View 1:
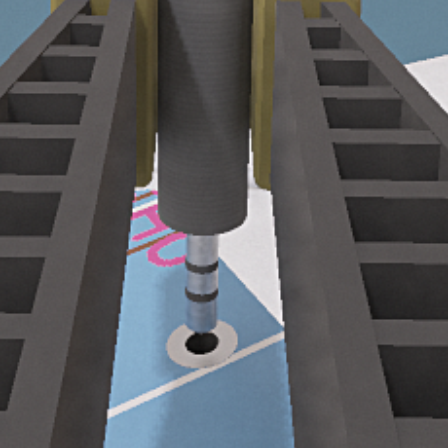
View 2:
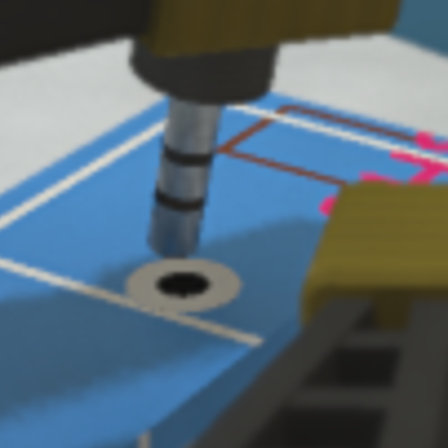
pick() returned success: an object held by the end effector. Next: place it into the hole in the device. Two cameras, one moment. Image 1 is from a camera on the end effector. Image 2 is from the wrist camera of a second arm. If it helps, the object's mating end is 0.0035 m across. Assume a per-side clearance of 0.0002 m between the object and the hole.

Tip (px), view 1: x=201, y=327
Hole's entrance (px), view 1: x=202, y=343
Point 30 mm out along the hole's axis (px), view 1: x=165, y=110
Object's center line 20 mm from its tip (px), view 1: x=203, y=161
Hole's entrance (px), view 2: x=183, y=285
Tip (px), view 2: x=171, y=250
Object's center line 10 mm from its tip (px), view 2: x=192, y=124
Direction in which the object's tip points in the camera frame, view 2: [-0.23, 0.83, 0.51]
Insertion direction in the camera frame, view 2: [-0.06, 0.87, 0.48]
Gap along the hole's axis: 3.1 mm
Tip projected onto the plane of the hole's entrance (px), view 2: x=172, y=290
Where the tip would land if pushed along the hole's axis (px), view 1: x=204, y=349

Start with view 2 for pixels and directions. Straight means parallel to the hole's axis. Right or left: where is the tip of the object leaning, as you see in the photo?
left

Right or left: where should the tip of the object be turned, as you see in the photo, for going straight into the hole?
right

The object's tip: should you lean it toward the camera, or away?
toward

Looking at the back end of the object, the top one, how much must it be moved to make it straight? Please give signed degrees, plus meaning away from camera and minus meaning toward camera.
+4°

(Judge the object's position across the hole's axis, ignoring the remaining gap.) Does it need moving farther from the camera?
Yes.

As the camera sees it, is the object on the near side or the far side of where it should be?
the near side

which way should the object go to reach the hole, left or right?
right
